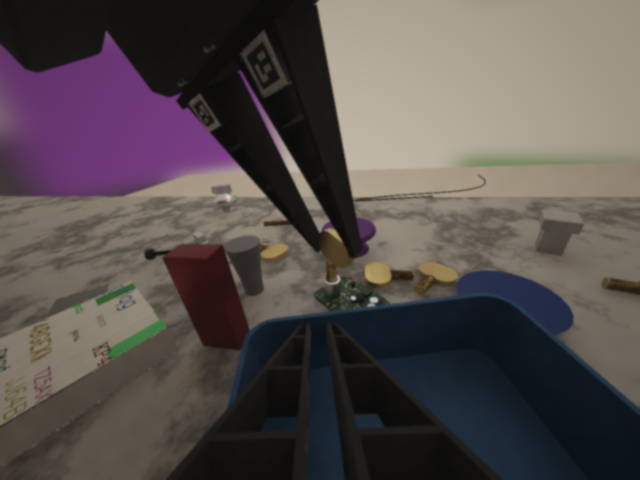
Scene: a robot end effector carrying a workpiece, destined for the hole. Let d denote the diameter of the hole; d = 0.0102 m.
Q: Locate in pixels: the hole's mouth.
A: (332, 279)
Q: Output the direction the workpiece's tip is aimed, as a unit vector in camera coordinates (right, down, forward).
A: [-0.09, 0.80, 0.59]
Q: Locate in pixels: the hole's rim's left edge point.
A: (326, 279)
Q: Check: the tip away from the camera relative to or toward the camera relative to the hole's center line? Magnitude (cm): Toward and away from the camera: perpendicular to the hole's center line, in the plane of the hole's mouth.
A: toward, 0.87 cm
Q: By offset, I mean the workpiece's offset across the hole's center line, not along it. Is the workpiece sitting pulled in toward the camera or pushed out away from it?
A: Pulled in toward the camera, 8.7 mm.
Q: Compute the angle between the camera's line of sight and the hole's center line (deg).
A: 53°
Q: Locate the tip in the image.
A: (330, 279)
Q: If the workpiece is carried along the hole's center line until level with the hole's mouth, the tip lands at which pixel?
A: (330, 285)
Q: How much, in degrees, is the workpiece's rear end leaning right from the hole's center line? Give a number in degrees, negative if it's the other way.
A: 10
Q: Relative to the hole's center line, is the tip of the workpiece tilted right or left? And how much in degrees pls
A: left, 10°
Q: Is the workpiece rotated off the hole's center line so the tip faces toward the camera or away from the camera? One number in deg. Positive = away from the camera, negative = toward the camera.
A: 9
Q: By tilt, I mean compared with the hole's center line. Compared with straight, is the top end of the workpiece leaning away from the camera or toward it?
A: Toward
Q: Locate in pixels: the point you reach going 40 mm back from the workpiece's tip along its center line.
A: (336, 239)
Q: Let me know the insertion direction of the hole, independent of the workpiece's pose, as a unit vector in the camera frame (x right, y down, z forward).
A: [0.08, 0.88, 0.47]
